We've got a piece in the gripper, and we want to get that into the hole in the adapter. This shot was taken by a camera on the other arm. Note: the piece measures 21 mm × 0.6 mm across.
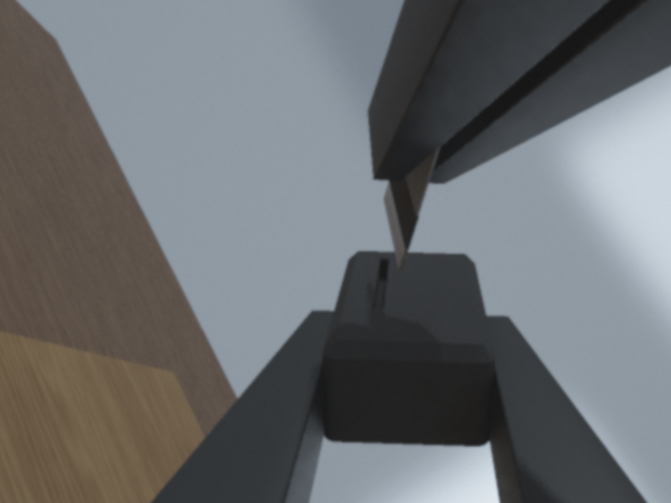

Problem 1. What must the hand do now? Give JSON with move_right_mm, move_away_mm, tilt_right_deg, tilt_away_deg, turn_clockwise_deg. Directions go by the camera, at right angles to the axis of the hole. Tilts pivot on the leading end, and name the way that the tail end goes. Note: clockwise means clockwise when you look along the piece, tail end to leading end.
{"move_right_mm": -1.7, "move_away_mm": 3.6, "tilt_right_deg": -13, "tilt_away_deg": 14, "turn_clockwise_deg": 11}
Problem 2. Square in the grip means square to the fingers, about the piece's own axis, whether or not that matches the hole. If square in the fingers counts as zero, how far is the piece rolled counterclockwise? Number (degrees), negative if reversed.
-11
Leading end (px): (392, 232)
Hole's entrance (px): (381, 280)
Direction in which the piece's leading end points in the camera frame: [-0.25, 0.83, 0.50]
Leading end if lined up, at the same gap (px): (382, 225)
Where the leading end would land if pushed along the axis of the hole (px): (391, 289)
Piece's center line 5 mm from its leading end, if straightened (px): (392, 203)
